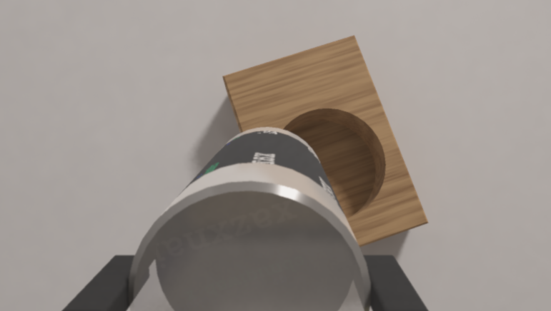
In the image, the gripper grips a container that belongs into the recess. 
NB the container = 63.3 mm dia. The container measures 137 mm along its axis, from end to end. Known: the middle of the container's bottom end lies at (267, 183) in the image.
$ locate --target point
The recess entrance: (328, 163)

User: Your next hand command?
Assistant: Swing the container's rear end 21° up in the image, pivoting on its lower end. Shift the container 37.9 mm right and 16.7 mm up in the image. Then guide it straight in.
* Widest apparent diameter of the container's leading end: 106 px
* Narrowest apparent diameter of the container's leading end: 103 px
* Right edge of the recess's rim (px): (385, 163)
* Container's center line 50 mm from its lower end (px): (263, 208)
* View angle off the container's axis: 13°
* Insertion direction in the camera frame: [-0.02, 0.17, 0.98]
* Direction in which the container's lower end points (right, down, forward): [0.00, -0.20, 0.98]
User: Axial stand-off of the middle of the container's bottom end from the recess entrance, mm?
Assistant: Hard to tell when looking along the axis: roughly 18 to 47 mm. A side view would settle it.
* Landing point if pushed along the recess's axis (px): (267, 189)
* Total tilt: 21°
